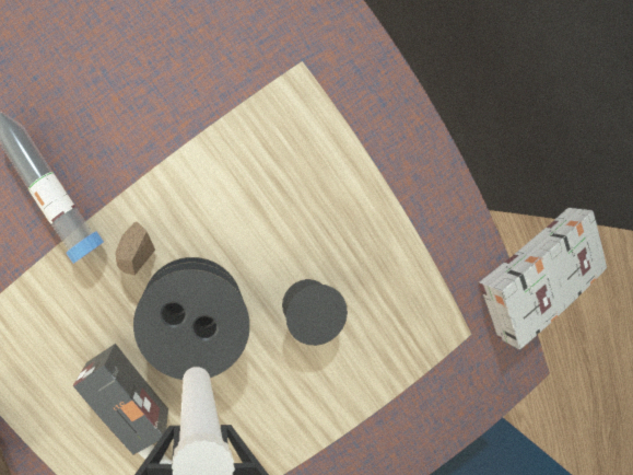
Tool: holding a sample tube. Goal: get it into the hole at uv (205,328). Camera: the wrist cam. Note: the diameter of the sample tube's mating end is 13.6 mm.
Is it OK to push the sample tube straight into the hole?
No. Swing the sample tube's back end 12° farther from the camera, pivoting on its tip. Shift the sample tube 5 mm right and 6 mm closer to the camera. Then push it straight in.
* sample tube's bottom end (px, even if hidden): (196, 379)
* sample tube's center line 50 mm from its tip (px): (198, 408)
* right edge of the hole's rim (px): (216, 327)
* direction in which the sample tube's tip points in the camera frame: [-0.05, 0.07, 1.00]
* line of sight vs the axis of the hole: 19°
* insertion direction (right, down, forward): [-0.03, -0.14, 0.99]
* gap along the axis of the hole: 64 mm
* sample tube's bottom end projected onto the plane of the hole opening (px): (196, 337)
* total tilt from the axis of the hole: 12°
